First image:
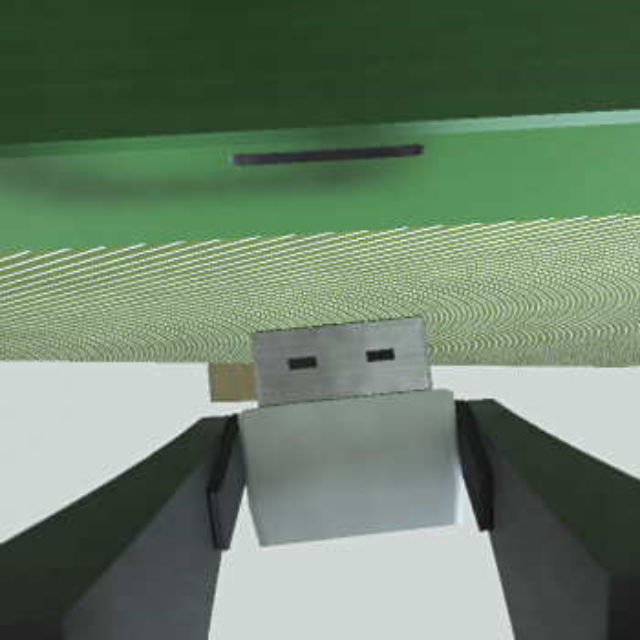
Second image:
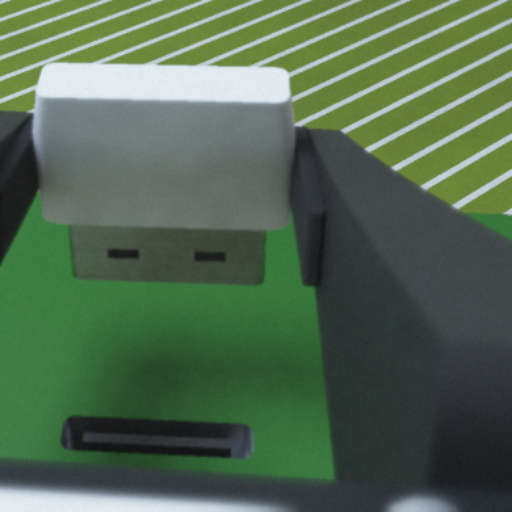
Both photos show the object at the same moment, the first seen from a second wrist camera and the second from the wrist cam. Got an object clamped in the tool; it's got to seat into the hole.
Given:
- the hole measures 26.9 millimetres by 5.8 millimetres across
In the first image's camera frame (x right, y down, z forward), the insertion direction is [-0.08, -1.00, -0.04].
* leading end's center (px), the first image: (338, 325)
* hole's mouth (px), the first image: (328, 155)
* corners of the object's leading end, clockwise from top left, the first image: (248, 332), (425, 314), (423, 319), (252, 335)
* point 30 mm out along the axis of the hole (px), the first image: (345, 371)
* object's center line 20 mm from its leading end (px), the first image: (352, 457)
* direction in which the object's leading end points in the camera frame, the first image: [-0.11, -0.99, -0.03]
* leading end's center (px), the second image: (168, 270)
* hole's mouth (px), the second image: (157, 436)
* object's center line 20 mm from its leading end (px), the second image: (165, 156)
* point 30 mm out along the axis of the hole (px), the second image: (158, 282)
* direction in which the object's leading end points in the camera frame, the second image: [0.01, 0.84, 0.55]
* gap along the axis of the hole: 2.24 cm
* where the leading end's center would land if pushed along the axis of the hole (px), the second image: (167, 380)
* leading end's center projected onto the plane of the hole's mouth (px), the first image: (326, 174)
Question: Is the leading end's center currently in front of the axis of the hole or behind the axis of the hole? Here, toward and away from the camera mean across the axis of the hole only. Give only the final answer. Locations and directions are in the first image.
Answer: behind
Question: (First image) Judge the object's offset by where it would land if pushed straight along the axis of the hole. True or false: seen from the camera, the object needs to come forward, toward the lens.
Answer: True
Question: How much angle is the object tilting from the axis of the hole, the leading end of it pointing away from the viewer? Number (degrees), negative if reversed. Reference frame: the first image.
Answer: 1
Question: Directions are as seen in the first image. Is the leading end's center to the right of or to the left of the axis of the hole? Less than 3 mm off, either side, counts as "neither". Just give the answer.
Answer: neither
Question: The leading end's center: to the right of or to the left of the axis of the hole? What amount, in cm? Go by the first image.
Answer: left, 0.05 cm
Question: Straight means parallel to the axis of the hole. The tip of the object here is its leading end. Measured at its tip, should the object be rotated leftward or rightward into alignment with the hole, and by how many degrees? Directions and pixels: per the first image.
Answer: Rightward, 2°
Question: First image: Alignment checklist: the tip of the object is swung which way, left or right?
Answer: left
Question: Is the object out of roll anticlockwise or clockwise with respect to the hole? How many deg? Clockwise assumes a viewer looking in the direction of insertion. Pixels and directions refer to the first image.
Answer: clockwise, 1°
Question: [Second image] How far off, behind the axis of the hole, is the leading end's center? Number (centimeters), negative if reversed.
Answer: 0.98
